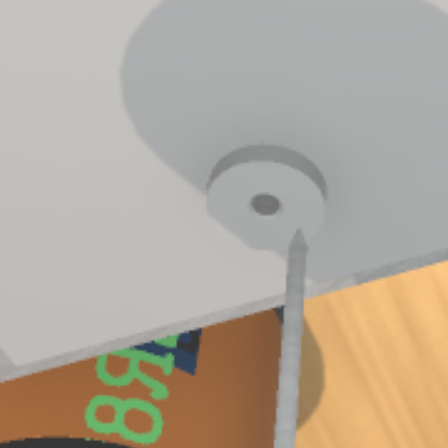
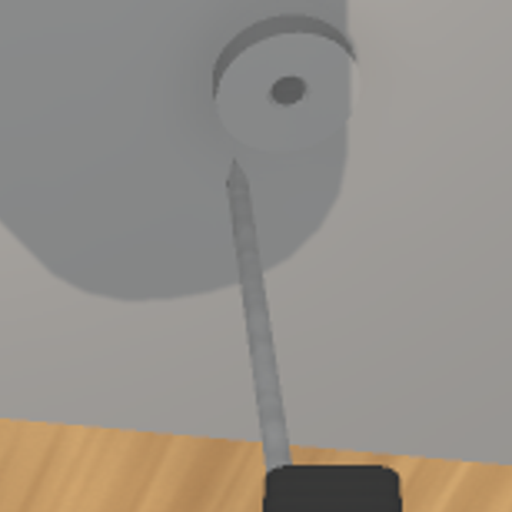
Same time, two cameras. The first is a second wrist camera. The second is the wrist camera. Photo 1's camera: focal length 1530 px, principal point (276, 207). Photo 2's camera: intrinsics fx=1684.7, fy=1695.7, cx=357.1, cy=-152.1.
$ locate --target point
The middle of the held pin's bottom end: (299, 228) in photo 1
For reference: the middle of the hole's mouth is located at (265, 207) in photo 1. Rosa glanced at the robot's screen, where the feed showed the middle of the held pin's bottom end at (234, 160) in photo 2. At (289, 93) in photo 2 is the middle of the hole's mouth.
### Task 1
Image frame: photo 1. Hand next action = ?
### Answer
Swing the held pin's back end 2.5° away from the camera, pivoting on its leading end. Shift the held pin 3.9 mm left and 4.9 mm away from the camera. Then guide it straight in.
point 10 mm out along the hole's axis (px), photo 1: (257, 270)
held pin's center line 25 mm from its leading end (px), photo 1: (287, 405)
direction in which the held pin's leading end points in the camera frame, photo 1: [0.06, -0.64, 0.77]
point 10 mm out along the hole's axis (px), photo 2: (308, 163)
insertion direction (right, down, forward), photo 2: [-0.20, -0.48, 0.86]
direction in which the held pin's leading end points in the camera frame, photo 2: [-0.16, -0.49, 0.86]
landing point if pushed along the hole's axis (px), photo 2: (221, 103)
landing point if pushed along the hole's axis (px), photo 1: (304, 178)
